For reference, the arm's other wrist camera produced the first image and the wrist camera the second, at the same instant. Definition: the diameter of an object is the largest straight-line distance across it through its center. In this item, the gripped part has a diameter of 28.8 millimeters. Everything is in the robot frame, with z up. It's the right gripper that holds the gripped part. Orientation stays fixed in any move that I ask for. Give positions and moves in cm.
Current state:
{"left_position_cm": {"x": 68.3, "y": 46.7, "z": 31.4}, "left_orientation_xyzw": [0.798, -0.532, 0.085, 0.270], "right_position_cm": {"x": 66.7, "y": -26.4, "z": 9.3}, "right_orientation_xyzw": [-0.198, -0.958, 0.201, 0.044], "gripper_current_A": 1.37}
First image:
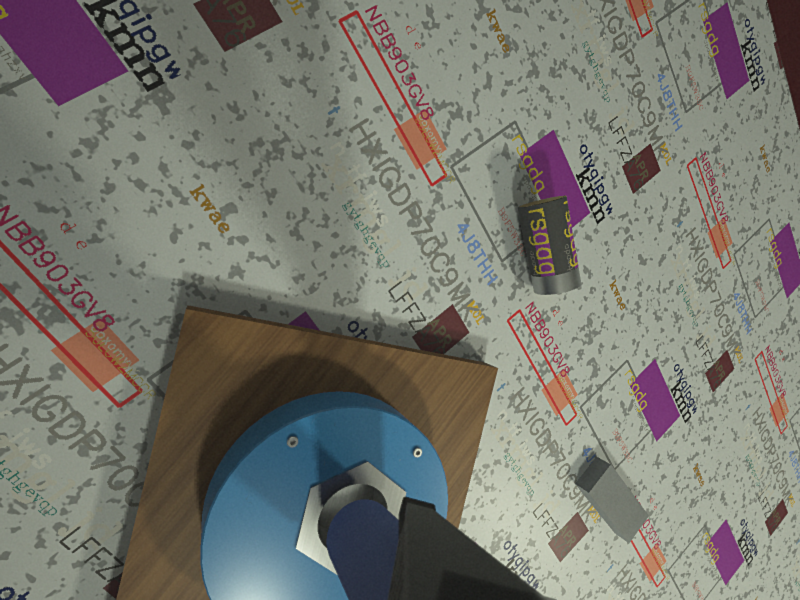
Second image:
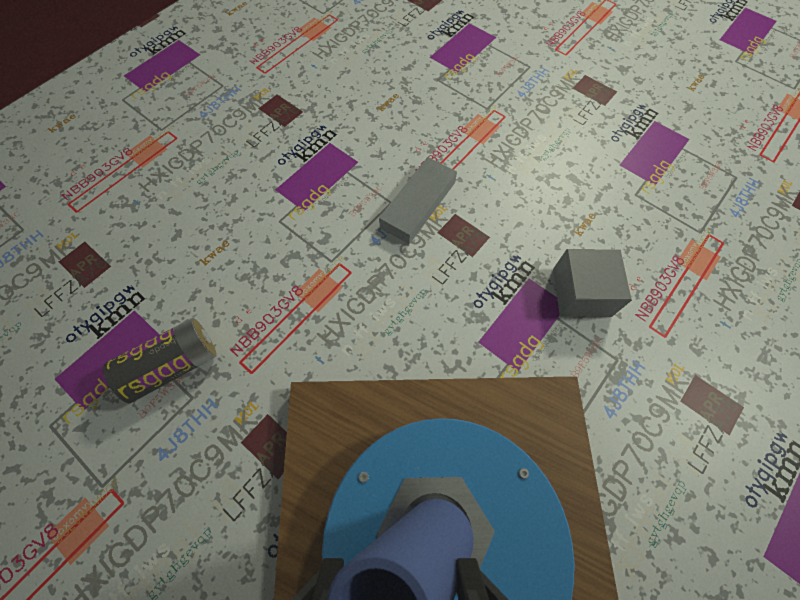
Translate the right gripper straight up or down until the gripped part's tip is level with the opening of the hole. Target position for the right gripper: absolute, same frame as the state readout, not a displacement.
{"x": 66.7, "y": -26.4, "z": 8.0}
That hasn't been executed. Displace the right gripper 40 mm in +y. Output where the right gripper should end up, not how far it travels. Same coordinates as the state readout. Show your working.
Now at {"x": 66.7, "y": -26.4, "z": 9.3}
Move by {"x": 0.0, "y": 4.0, "z": 0.0}
x: 66.7 + 0.0 = 66.7
y: -26.4 + 4.0 = -22.4
z: 9.3 + 0.0 = 9.3
=> {"x": 66.7, "y": -22.4, "z": 9.3}
